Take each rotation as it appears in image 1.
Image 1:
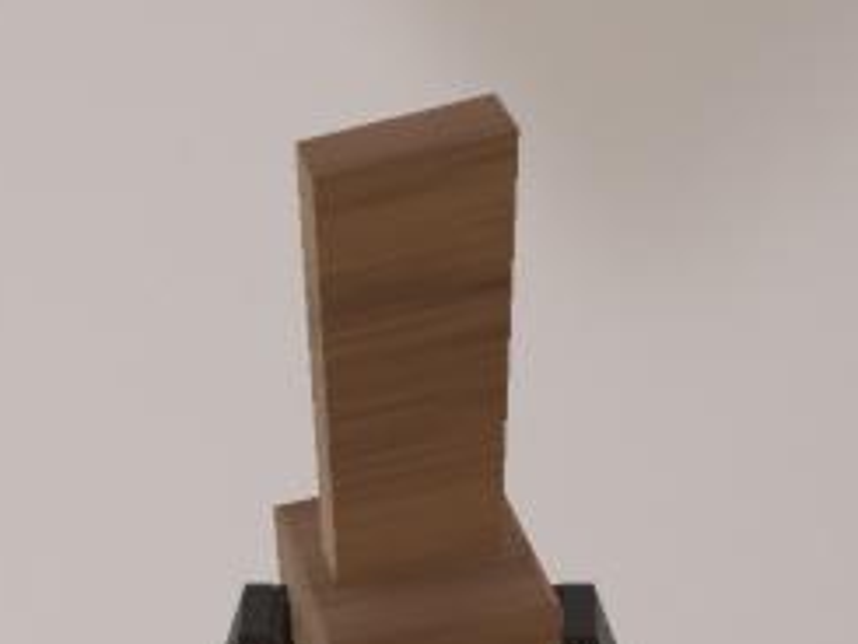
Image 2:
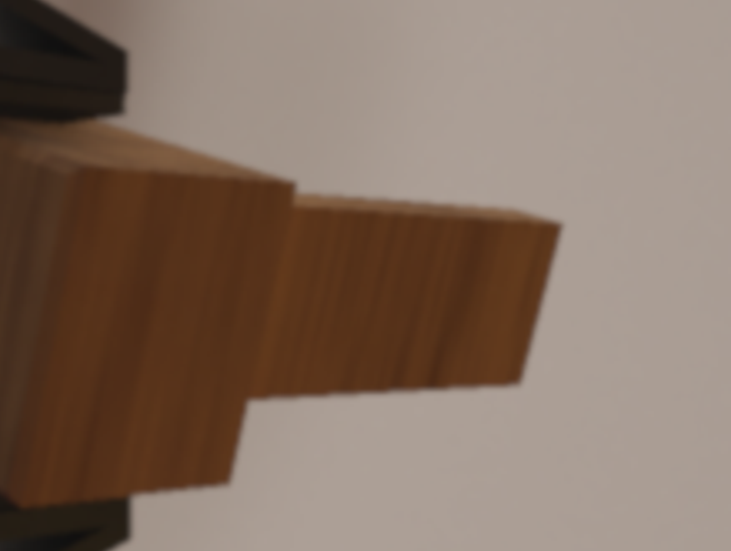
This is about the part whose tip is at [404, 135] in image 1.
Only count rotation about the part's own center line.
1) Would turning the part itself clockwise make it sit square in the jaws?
yes
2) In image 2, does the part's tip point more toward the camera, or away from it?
away
